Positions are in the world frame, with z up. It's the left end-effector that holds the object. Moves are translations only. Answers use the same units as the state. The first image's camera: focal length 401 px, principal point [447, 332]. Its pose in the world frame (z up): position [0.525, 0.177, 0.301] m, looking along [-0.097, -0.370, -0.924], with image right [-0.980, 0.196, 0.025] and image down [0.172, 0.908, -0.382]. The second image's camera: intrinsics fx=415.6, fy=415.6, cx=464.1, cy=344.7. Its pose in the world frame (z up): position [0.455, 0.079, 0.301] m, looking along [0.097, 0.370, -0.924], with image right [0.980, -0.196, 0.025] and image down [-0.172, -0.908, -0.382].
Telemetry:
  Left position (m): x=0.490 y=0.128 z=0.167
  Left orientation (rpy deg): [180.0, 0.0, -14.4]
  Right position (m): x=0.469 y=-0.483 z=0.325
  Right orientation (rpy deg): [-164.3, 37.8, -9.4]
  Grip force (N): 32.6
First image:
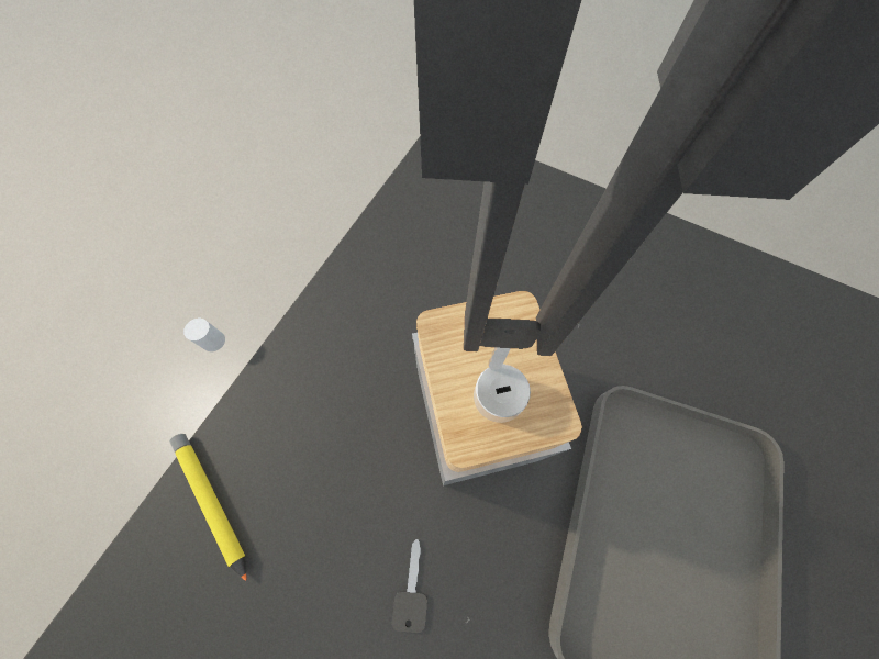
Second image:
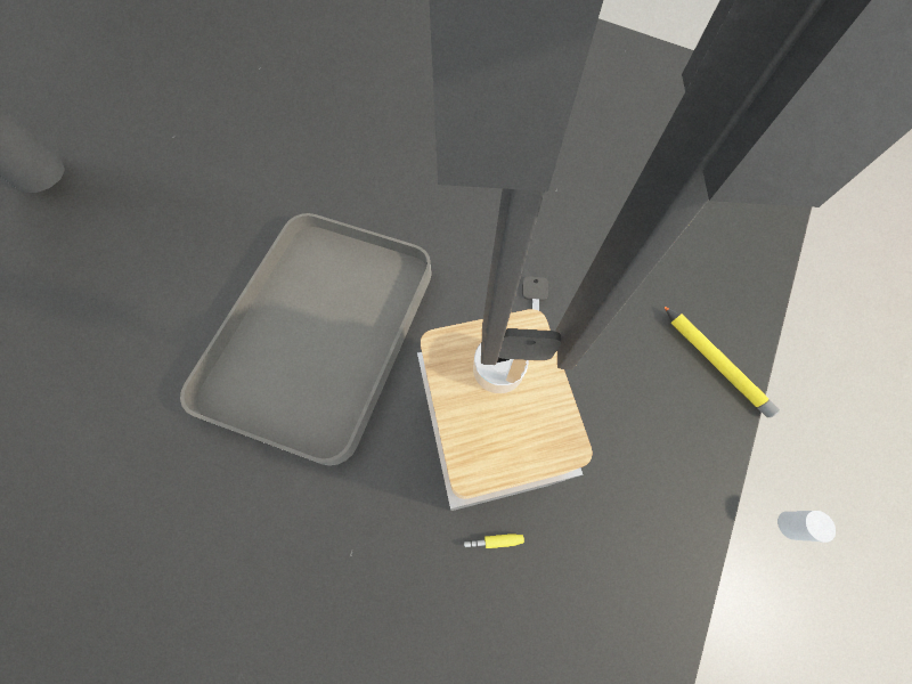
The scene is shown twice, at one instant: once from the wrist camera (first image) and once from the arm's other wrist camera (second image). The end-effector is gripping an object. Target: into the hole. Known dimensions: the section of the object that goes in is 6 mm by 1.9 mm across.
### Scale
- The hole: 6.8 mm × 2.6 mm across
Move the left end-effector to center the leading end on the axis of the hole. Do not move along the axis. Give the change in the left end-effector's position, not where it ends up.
x=-0.002 y=0.011 z=0.000

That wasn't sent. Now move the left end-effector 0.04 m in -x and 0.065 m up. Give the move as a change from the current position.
x=-0.040 y=0.000 z=0.065
